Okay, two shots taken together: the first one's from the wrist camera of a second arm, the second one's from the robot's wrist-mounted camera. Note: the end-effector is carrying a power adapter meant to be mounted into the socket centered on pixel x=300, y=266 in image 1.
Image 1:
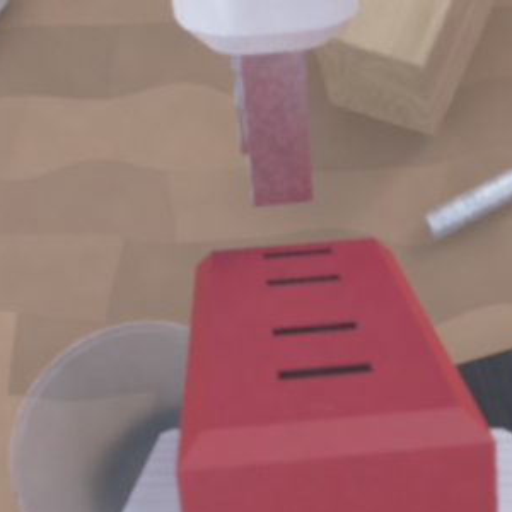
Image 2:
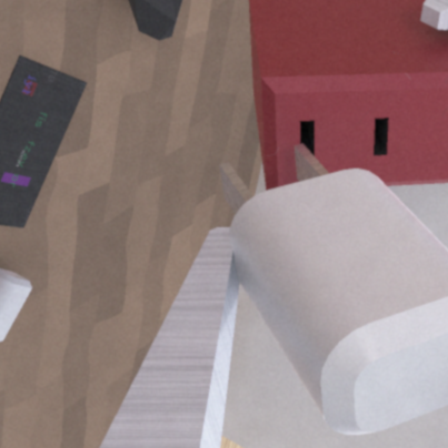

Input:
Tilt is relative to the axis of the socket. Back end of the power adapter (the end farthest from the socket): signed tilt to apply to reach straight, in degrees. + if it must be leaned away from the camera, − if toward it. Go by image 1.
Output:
17°

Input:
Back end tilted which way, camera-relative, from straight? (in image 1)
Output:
Toward the camera.

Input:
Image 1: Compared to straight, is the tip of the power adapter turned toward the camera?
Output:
No

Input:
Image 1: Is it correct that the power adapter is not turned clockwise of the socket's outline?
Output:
Yes

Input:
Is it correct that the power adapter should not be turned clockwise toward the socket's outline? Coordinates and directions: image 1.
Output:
No

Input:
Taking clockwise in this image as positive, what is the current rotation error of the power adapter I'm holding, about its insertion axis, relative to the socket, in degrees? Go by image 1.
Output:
-4°

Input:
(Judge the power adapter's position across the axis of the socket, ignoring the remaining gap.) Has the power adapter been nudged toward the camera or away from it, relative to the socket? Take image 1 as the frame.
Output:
Away from it

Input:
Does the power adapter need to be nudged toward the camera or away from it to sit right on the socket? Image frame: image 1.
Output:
Toward it

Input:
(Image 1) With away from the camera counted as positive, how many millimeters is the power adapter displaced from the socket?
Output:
14.3 mm

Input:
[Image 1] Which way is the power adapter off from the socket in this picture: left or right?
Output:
left

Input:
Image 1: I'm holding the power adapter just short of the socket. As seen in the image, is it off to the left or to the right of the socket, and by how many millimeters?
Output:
To the left, 1.8 mm

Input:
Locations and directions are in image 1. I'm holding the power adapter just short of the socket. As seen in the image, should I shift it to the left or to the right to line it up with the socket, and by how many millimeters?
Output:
To the right, 1.8 mm
